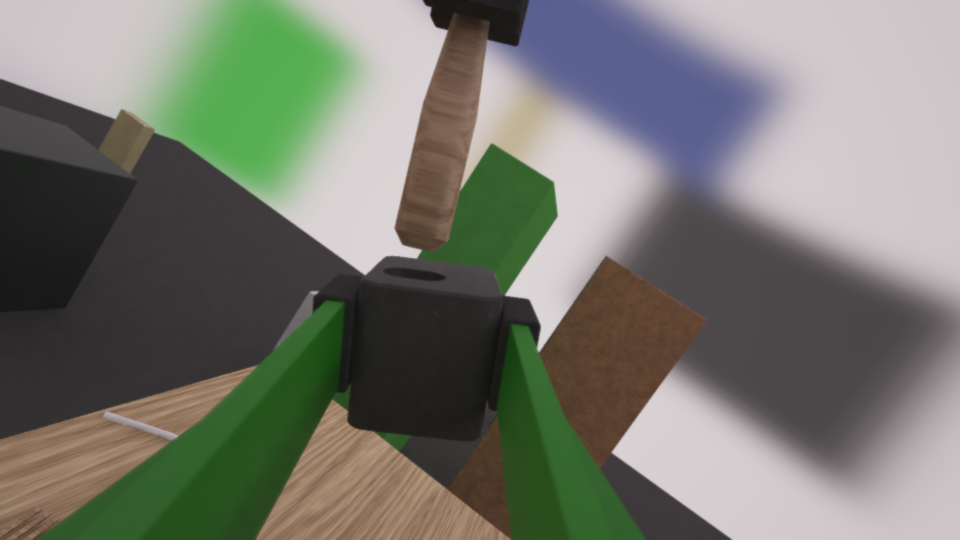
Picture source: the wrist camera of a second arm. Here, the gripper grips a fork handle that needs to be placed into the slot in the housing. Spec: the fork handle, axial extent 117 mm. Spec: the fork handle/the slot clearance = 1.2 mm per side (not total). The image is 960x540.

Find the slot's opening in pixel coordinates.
(414, 274)
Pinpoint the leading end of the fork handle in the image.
(417, 248)
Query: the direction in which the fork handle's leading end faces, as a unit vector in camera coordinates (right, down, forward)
[-0.24, 0.97, 0.07]
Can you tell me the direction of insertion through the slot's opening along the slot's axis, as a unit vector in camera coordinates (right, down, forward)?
[-0.14, 0.97, 0.18]
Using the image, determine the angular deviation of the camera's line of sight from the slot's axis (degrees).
78°
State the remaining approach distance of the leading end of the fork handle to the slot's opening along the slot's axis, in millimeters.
7 mm
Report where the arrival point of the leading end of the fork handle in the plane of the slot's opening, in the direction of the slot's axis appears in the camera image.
(415, 272)
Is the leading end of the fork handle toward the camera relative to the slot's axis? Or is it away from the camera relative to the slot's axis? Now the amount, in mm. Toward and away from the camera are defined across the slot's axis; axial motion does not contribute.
Away, 2 mm
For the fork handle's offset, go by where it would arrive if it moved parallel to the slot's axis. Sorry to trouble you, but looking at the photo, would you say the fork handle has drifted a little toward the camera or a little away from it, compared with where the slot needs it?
away
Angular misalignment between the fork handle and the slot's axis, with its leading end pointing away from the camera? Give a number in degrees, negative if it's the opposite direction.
-6
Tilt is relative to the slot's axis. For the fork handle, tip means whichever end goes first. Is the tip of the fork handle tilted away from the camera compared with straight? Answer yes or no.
no
